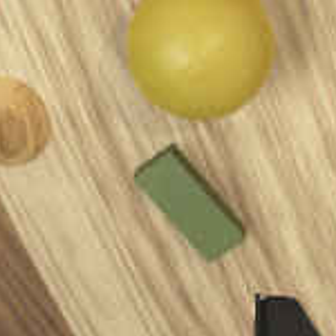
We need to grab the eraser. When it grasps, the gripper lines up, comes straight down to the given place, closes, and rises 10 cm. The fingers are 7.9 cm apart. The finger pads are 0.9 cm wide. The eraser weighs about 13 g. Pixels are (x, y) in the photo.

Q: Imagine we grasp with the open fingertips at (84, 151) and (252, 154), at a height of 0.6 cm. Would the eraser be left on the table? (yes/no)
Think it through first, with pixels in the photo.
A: Way in: clear.
The fingers overlap it by 0.7 cm from their tips.
They meet a corner or a slope.
That's too steep for friction to hold.
Answer: yes
